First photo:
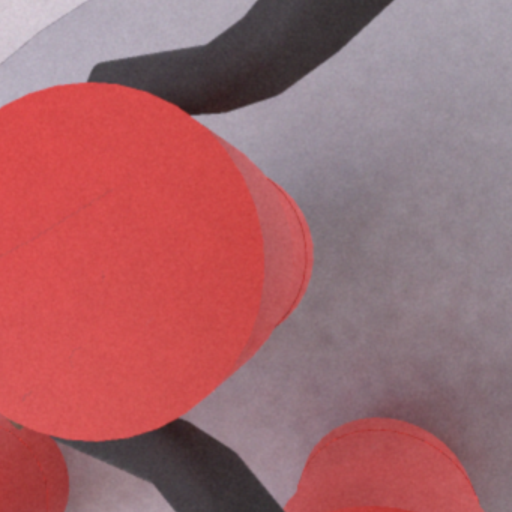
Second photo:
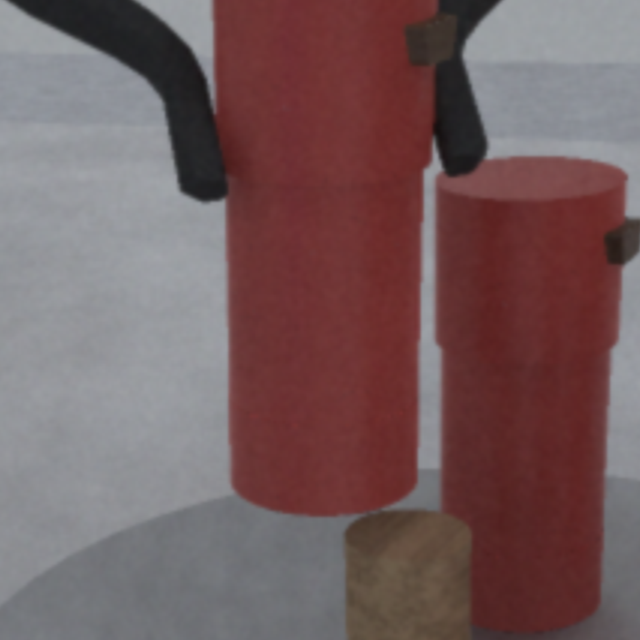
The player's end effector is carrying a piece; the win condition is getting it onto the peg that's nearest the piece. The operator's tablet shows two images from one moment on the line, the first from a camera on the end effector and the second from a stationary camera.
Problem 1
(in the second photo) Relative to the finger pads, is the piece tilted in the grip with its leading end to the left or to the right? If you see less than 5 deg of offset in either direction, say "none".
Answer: none
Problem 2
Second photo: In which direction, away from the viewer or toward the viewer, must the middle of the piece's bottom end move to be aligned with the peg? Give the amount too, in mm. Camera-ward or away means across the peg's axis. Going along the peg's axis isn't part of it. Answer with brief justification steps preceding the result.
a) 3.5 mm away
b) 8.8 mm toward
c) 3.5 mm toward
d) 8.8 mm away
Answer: The second photo: leading end at (323, 480), peg at (407, 533)
The first photo: leading end at (216, 254), peg at (144, 306)
Let g be the gap along the axis, d the offset away from the second photo's camera, and s the offset to the right in the second photo
s ≈ -12.0 mm
In the second photo it looks 7.9 mm out along the axis: 0.91 g + 0.41 d + 0.01 s = 7.9
In the first photo it looks -12.0 mm out along the axis: 0.23 g - 0.85 d + 0.47 s = -12.0
Solving: g = 4.9 mm, d = 8.8 mm
=> b
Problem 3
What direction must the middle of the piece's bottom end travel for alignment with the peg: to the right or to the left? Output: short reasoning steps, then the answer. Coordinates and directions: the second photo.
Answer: Leading end at (323, 480), peg at (407, 533)
Gap along the axis ≈ 4.8 mm
Pushed straight on, it lands at (324, 510)
Its miss has a component of 82.8 px to the left
Scale that way ≈ 6.93 px/mm
Offset = 82.8 / 6.93 = 11.9 mm
=> Right
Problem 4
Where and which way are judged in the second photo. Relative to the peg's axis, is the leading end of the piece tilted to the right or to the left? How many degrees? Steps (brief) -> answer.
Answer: Leading end at (323, 480)
50 mm back along its center line: (323, 134)
If it were straight, that would be at (314, 135)
The difference has a component of 9.1 px to the right
At about 7.47 px/mm, that's 9.1 / 7.47 = 1.2 mm
Its tail end leans asin(1.2 / 50) = 1° that way, so its leading end points to the left
=> Left, 1 deg
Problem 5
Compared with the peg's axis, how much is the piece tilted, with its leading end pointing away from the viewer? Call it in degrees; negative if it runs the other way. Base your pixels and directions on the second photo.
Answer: 0
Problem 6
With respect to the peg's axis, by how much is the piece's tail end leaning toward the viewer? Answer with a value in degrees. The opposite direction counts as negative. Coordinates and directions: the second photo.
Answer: 0
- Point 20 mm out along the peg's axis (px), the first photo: (112, 311)
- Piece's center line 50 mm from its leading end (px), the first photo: (139, 257)
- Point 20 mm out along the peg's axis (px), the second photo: (406, 401)
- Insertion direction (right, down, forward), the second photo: [0.06, 0.90, 0.43]
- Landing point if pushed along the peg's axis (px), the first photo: (221, 254)
